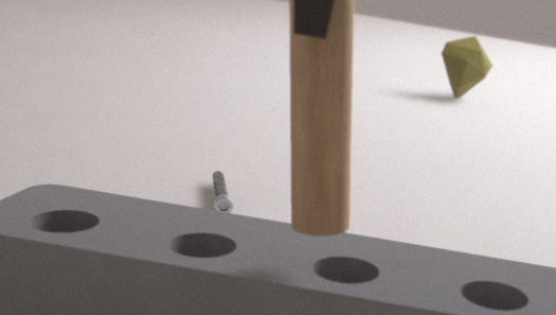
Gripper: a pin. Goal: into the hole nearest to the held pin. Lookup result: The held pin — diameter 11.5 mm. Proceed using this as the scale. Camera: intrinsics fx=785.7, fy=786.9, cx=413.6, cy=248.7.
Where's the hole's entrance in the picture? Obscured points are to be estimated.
x=346, y=269
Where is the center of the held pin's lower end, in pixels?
x=320, y=225
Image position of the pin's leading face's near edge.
x=319, y=236
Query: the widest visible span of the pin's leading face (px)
58
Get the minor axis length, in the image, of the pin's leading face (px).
20
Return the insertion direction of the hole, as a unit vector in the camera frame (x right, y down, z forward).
[-0.12, 0.92, 0.36]
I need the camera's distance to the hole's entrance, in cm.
16.0 cm
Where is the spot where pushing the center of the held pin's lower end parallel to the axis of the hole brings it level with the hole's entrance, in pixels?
x=317, y=266
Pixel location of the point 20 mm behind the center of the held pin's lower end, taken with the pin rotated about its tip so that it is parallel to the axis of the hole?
x=328, y=127
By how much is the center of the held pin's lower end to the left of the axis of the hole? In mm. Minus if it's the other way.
5.9
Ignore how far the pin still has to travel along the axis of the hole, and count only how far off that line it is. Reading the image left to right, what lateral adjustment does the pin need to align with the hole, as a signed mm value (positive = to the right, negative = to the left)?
+5.9 mm
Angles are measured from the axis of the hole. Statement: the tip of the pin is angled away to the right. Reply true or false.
true
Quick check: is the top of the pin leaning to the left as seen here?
Yes.
